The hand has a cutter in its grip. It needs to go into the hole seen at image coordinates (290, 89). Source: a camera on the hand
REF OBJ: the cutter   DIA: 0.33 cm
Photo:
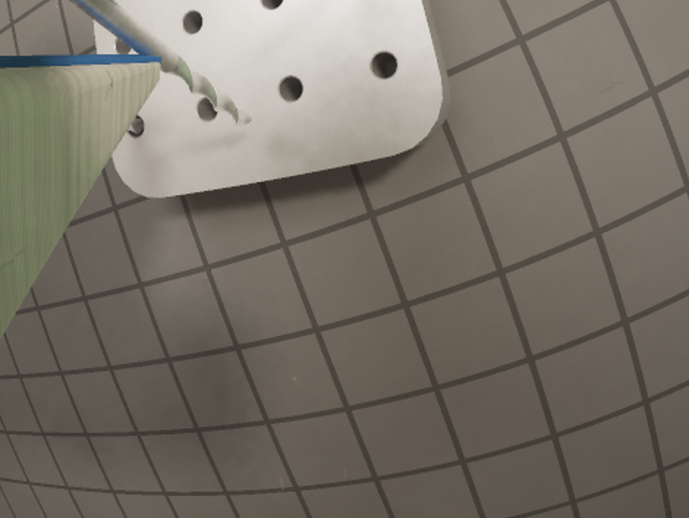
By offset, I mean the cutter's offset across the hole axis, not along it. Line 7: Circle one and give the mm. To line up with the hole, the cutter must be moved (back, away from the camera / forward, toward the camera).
Forward, toward the camera, 5.5 mm

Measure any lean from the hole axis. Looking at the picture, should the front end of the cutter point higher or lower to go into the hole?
higher

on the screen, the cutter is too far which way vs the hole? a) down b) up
a

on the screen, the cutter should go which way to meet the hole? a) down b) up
b
